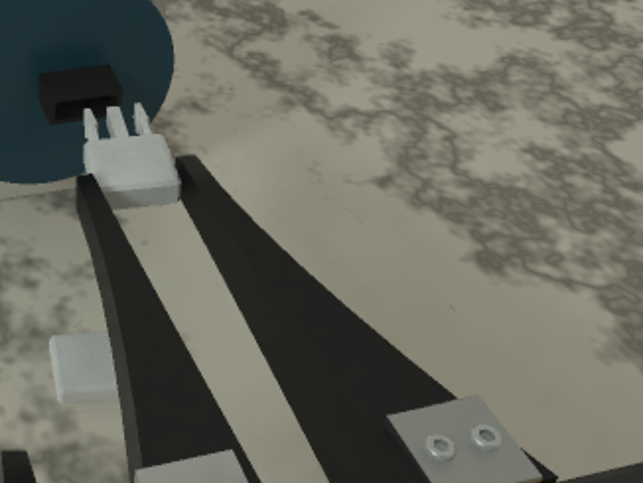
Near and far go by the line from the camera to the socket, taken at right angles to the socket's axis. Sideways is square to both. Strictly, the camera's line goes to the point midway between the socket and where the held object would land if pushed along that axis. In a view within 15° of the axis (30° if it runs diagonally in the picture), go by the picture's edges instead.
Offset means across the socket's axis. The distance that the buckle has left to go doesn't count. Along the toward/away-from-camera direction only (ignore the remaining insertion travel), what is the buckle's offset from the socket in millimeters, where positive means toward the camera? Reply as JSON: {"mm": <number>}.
{"mm": 5.1}
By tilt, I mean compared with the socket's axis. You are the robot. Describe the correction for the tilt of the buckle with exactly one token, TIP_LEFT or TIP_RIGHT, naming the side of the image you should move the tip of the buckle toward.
TIP_LEFT
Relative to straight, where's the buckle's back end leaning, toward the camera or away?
It's leaning toward the camera.
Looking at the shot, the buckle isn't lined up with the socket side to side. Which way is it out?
Right
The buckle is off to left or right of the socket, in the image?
Right
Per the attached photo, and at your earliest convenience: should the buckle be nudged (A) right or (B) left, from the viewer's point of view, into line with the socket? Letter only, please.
B
